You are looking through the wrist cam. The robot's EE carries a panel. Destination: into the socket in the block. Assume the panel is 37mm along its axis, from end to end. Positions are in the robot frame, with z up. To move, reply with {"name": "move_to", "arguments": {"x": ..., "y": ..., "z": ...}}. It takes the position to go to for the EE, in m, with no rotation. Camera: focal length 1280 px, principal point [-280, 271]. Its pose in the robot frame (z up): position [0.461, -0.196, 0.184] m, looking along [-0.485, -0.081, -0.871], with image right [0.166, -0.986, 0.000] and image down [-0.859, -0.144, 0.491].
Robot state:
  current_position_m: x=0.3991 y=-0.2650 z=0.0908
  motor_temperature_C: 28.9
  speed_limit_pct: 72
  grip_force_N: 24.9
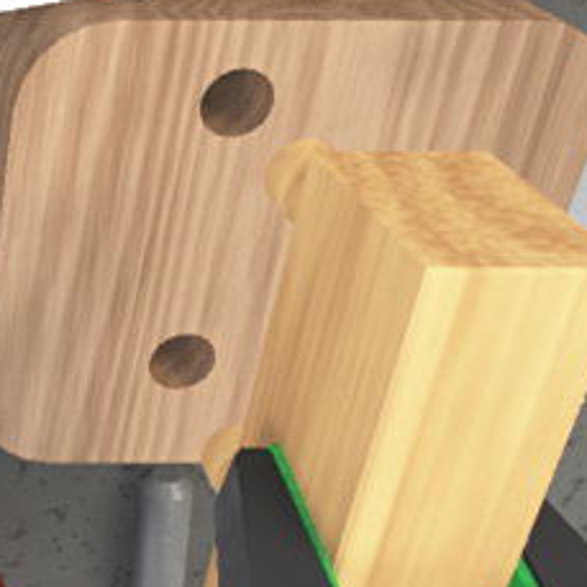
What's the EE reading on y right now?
-0.2650 m

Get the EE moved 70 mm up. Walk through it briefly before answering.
Now at x=0.3991 y=-0.2650 z=0.0908
Move by x=0.0000 y=0.0000 z=0.0700
x: 0.3991 + 0.0000 = 0.3991
y: -0.2650 + 0.0000 = -0.2650
z: 0.0908 + 0.0700 = 0.1608
Answer: {"name": "move_to", "arguments": {"x": 0.3991, "y": -0.2650, "z": 0.1608}}
